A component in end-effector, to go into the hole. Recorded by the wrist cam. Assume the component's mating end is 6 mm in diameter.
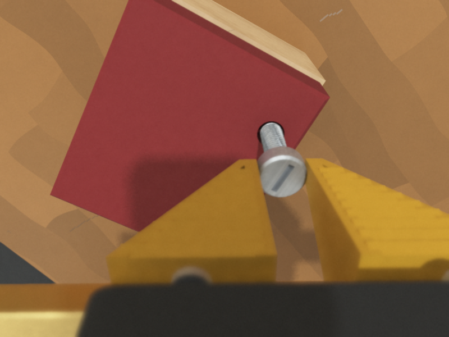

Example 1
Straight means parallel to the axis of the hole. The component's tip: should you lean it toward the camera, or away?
away
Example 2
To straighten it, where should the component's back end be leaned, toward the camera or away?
It should be leaned toward the camera.
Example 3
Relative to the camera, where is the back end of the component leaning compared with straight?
Away from the camera
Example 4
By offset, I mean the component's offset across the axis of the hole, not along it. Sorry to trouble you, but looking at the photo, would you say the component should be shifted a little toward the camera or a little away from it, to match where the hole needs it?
away
